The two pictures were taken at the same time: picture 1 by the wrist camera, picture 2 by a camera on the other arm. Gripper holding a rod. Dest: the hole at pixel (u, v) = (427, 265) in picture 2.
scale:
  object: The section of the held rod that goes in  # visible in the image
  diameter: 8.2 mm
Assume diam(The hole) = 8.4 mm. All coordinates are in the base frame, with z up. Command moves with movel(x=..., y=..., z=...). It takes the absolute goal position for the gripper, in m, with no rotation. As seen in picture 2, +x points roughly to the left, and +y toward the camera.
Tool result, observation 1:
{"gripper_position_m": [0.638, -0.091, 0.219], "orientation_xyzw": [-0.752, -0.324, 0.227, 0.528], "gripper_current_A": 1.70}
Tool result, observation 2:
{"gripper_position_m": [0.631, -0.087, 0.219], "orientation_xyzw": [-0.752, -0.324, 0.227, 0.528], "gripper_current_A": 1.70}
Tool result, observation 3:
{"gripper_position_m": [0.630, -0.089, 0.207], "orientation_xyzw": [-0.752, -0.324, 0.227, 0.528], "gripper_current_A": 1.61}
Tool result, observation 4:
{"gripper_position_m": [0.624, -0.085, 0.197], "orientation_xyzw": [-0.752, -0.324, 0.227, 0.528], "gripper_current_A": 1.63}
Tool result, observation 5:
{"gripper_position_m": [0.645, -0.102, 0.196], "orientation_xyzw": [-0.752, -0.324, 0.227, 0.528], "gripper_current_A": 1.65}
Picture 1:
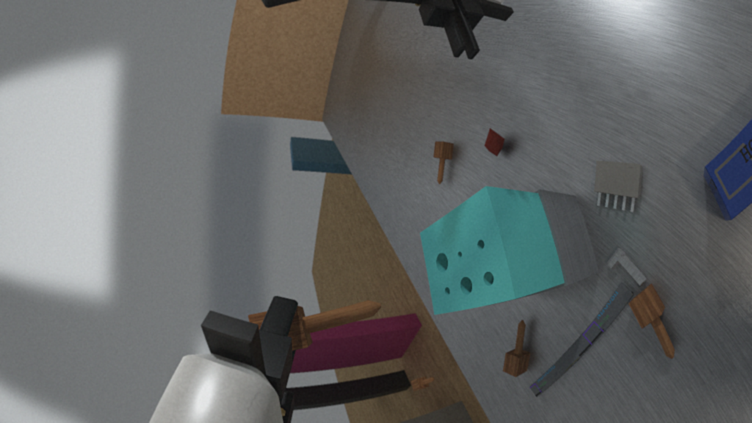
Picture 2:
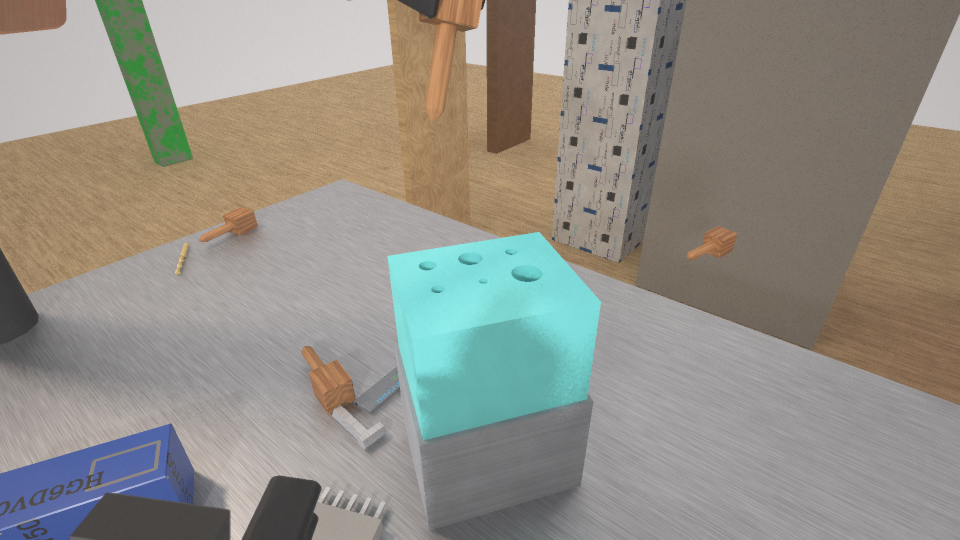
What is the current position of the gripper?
[0.645, -0.102, 0.196]
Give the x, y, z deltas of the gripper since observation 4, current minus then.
[0.021, -0.017, -0.001]
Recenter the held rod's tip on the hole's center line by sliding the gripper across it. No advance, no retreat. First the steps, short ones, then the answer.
Now at [0.645, -0.102, 0.196]
Move by [0.007, 0.006, 0.000]
x: 0.645 + 0.007 = 0.652
y: -0.102 + 0.006 = -0.096
z: 0.196 + 0.000 = 0.196
=> movel(x=0.652, y=-0.096, z=0.196)
